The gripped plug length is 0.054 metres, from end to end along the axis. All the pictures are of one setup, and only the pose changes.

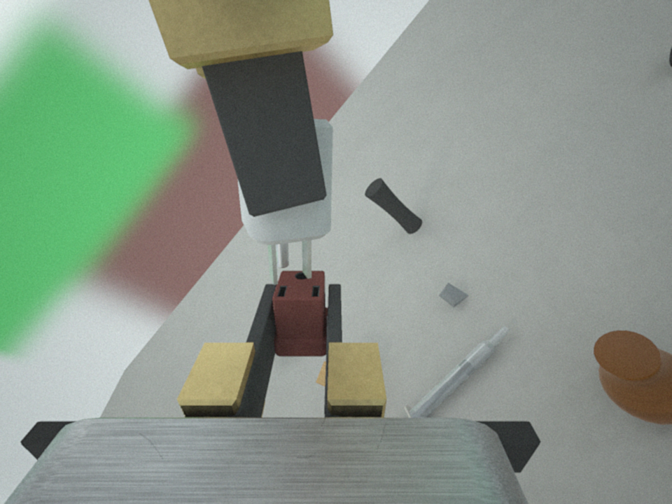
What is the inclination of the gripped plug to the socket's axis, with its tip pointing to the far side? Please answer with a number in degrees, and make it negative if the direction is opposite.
-3
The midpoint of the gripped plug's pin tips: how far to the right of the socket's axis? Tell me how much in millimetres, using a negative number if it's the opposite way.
-4.9
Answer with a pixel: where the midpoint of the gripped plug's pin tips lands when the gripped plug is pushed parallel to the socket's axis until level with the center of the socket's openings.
[288, 283]
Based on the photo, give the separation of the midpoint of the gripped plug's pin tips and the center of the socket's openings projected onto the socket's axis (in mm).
5.3 mm

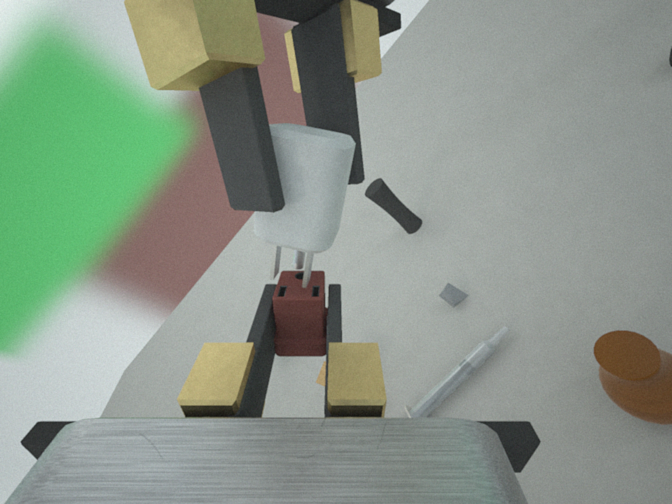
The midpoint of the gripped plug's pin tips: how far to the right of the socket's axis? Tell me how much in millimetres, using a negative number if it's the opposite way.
-2.4
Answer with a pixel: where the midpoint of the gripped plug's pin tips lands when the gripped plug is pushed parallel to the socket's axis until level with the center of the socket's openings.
[294, 278]
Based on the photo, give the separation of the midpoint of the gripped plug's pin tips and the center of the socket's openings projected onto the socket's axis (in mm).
2.2 mm

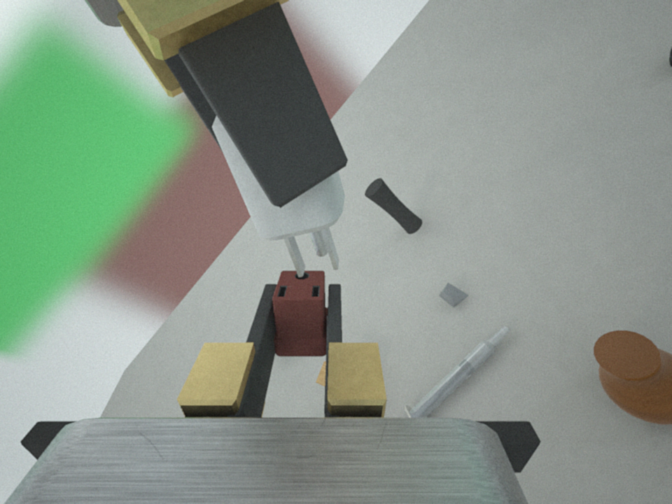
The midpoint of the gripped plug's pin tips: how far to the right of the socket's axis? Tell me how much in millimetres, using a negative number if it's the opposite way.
8.2
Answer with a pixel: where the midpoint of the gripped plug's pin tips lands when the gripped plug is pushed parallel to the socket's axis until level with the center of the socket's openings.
[321, 288]
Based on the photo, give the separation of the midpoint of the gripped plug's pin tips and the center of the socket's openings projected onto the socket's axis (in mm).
11.6 mm

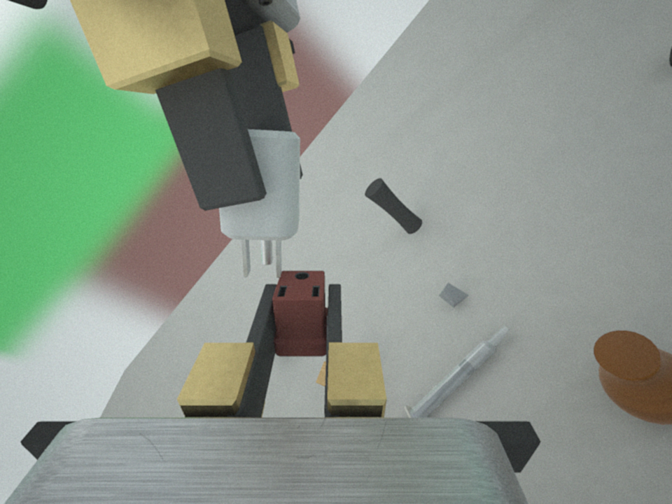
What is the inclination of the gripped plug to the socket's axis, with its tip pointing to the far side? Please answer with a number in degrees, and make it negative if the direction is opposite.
-5
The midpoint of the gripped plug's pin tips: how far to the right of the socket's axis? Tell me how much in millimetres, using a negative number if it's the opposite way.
-13.6
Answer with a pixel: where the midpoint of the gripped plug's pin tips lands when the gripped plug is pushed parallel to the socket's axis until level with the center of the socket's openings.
[265, 271]
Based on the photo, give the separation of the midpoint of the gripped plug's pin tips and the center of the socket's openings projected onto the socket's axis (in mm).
1.0 mm

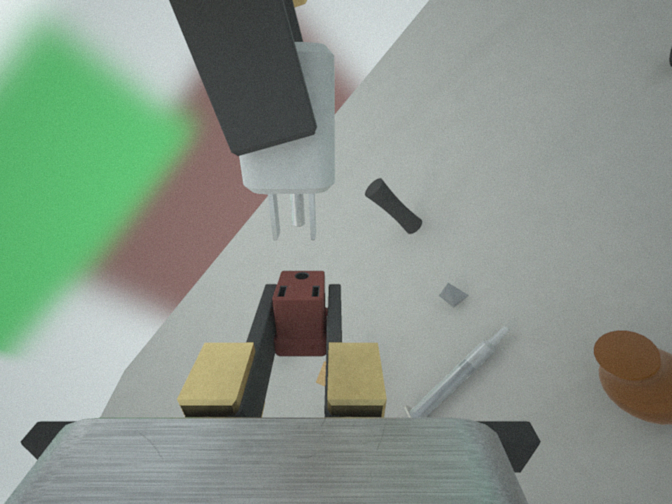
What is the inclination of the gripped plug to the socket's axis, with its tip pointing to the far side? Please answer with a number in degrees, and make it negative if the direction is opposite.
0
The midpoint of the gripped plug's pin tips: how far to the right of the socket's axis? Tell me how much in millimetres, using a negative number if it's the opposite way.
0.0
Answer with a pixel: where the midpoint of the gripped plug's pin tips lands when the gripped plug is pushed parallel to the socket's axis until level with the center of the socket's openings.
[300, 283]
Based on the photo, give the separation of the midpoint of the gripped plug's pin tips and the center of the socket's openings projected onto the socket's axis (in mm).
22.5 mm

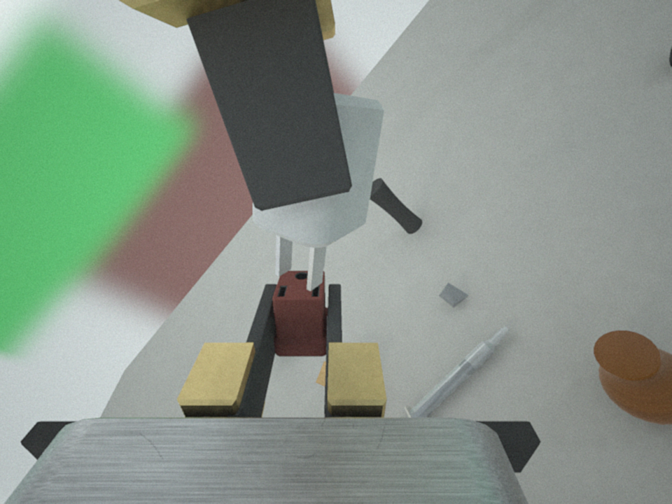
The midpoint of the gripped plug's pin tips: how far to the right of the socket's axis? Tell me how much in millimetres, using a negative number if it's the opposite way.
2.9
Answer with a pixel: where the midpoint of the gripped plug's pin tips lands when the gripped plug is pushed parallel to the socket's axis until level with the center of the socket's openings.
[309, 302]
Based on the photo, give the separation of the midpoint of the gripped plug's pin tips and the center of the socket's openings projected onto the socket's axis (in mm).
12.2 mm

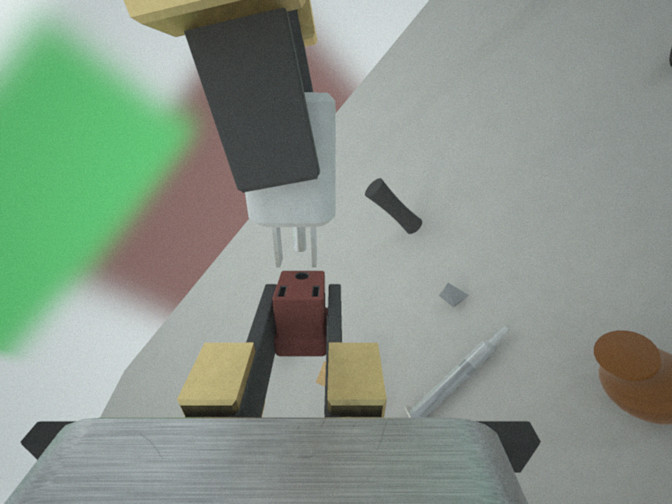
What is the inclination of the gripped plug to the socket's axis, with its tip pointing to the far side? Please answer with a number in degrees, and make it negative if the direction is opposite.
0
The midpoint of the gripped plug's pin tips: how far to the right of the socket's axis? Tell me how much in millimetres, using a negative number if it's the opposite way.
0.0
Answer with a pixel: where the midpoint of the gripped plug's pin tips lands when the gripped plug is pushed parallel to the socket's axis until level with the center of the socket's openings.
[300, 283]
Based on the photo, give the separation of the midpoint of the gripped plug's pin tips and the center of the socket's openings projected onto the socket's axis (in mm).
11.9 mm

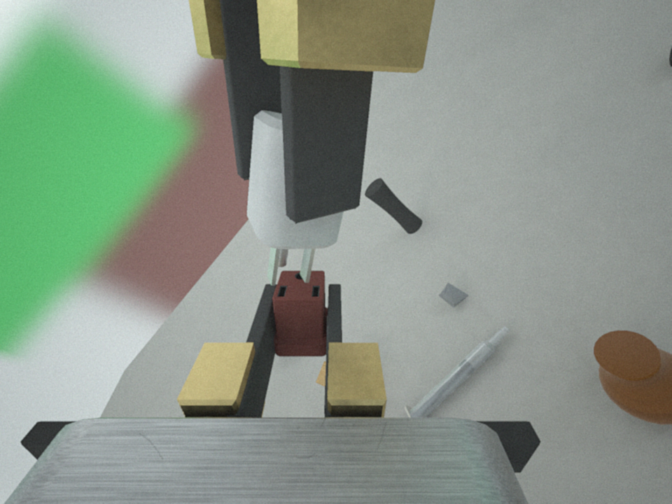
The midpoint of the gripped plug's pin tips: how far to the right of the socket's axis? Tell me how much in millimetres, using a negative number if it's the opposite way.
-5.9
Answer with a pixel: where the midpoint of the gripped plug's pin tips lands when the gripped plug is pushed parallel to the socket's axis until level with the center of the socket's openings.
[285, 284]
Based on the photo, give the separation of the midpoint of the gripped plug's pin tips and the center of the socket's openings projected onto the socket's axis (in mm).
5.5 mm
